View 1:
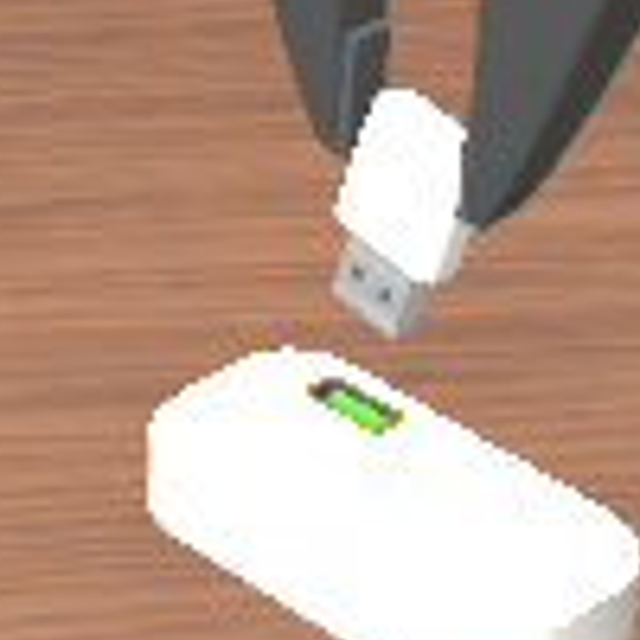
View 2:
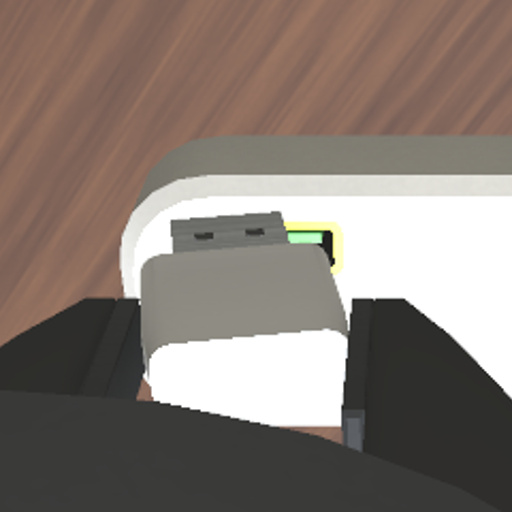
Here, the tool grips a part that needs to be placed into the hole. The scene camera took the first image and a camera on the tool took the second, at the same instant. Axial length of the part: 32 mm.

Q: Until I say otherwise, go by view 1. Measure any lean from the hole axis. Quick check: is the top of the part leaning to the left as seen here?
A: No.
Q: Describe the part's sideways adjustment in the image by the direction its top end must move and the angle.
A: Left, 11°
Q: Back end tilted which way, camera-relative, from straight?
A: Toward the camera.
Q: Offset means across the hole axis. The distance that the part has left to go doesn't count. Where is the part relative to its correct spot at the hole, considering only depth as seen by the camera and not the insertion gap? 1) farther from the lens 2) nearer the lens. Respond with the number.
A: 1
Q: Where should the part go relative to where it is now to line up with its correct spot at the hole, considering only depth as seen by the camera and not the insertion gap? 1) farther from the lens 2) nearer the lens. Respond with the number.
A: 2
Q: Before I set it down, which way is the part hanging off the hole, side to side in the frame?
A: Right
